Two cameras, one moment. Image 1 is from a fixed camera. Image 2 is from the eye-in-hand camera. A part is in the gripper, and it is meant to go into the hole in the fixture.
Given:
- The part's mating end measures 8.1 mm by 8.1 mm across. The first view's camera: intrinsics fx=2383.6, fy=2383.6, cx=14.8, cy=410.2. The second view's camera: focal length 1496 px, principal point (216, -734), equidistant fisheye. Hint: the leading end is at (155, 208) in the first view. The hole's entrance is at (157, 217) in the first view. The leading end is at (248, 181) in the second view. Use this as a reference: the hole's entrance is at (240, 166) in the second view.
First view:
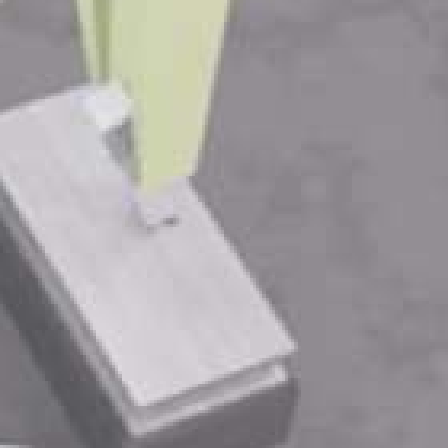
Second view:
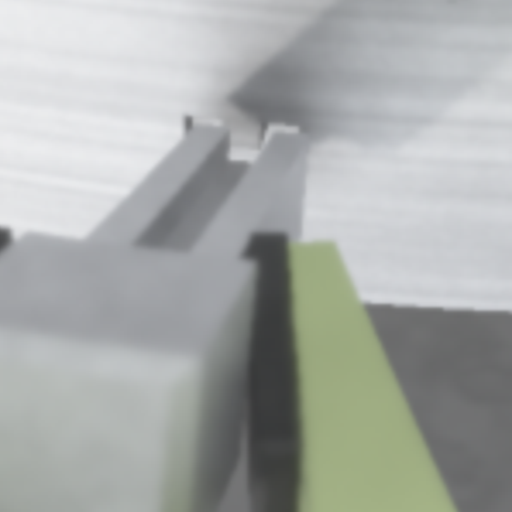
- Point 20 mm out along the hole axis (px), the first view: (166, 166)
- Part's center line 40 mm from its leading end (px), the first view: (118, 124)
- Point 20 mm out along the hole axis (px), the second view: (175, 334)
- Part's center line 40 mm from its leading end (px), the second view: (108, 382)
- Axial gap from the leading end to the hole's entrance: 2.5 mm
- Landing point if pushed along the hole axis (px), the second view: (255, 162)
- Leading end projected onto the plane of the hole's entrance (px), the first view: (154, 214)

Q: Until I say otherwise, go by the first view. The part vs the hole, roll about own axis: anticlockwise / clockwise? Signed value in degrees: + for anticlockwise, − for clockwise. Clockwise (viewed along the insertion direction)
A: 0

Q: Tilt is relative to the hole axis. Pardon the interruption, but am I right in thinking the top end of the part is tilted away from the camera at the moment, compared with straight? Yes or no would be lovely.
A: No

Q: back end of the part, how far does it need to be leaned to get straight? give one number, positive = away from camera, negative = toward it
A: +11°

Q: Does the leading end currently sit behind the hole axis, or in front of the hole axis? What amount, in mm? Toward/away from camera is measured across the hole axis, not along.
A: Behind, 0.6 mm

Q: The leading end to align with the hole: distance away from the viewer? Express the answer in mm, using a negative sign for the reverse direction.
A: -0.6

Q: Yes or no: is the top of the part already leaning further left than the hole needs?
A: yes

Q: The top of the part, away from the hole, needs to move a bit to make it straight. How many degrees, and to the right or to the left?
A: 17° to the right
